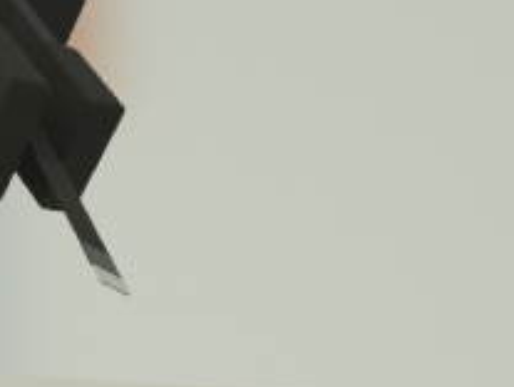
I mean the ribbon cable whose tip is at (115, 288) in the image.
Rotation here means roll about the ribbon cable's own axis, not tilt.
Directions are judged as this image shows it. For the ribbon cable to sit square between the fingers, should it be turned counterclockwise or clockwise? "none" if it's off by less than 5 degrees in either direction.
Counterclockwise
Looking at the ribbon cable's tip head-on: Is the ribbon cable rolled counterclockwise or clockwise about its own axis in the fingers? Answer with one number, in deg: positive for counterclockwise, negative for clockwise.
-18
